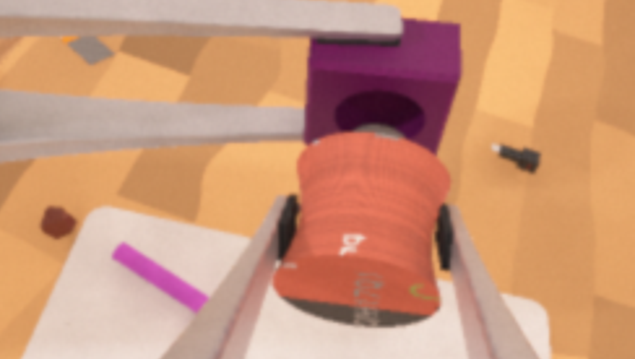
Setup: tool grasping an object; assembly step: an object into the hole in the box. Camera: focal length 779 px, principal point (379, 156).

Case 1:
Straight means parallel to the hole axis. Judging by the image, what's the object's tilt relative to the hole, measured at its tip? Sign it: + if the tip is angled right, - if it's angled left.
5°
